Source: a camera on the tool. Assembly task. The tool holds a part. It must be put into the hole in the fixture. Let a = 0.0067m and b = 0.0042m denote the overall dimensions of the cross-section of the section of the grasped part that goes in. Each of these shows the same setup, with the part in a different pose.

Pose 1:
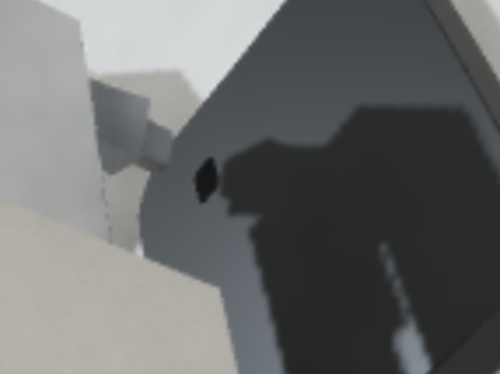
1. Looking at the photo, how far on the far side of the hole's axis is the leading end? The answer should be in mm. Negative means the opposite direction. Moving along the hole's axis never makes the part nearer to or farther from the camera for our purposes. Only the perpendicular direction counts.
1.3
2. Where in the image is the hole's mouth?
[206, 179]

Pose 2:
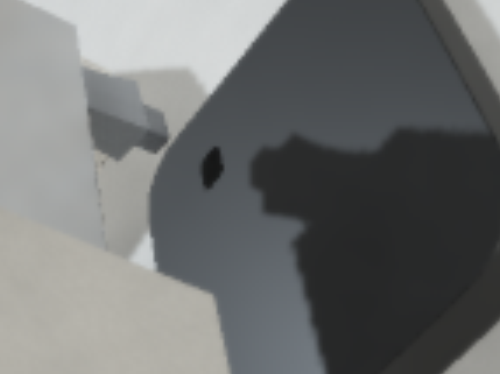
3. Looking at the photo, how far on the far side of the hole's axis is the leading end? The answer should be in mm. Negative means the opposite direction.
-2.5
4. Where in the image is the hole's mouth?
[211, 167]

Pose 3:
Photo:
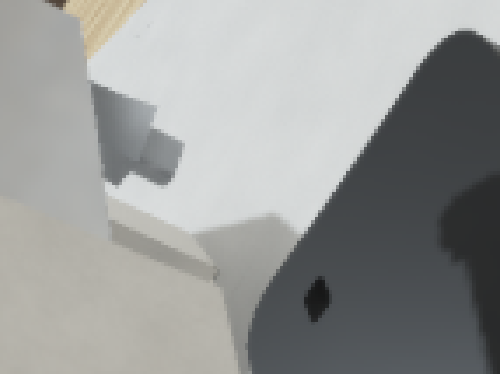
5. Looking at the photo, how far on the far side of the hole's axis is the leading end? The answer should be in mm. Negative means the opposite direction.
0.6
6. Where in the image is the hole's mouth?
[317, 299]

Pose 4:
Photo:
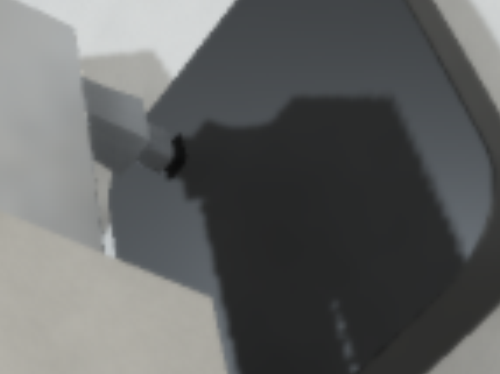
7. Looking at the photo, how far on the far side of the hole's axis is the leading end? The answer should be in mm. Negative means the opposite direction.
0.0
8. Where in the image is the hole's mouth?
[174, 157]

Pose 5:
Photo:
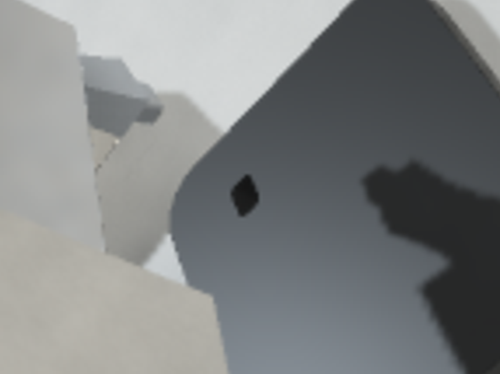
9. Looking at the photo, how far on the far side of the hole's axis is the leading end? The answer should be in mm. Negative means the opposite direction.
-2.3
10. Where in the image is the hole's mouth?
[244, 195]

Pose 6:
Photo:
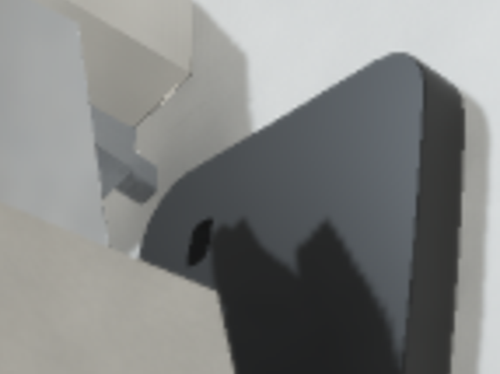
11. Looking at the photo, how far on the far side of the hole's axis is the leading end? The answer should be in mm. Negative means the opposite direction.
3.0
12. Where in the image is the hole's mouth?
[199, 242]

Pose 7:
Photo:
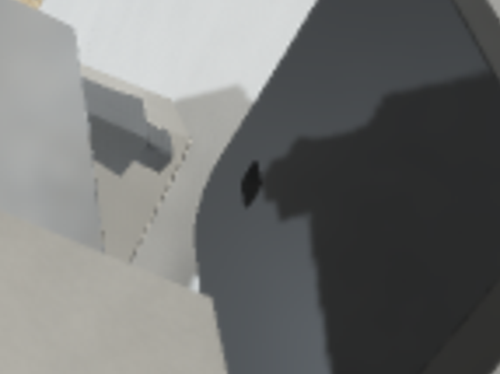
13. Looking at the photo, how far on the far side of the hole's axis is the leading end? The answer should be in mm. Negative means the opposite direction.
5.2
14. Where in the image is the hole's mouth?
[251, 184]

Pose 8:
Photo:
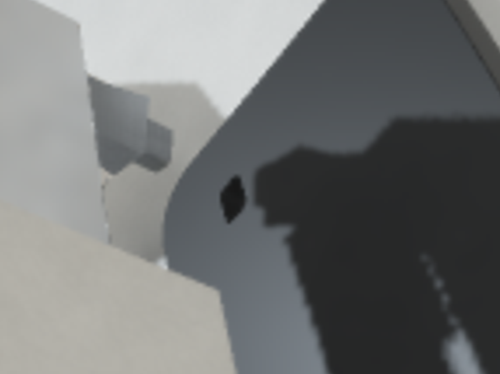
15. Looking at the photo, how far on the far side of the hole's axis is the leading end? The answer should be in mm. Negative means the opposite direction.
4.4
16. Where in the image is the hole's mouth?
[233, 198]
